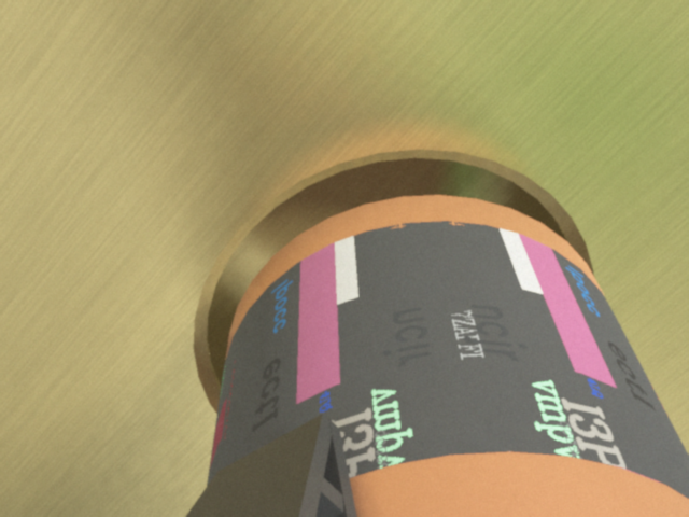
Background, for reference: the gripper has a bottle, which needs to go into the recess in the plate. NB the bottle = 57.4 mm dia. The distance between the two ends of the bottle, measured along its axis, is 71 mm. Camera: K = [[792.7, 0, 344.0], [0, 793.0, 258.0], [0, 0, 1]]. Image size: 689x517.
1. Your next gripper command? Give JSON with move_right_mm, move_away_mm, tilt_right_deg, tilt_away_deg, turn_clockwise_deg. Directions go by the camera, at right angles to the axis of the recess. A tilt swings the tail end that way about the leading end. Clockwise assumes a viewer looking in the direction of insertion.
{"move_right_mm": -1.7, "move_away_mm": -0.4, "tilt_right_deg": 7, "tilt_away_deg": 0, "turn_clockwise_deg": 0}
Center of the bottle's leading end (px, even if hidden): (416, 353)
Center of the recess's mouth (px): (399, 337)
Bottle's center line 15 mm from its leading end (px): (428, 424)
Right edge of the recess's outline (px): (580, 274)
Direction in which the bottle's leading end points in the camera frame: [-0.03, -0.54, 0.84]
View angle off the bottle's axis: 40°
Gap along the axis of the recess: 4.6 mm
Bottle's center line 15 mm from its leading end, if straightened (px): (441, 421)
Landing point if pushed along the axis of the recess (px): (410, 336)
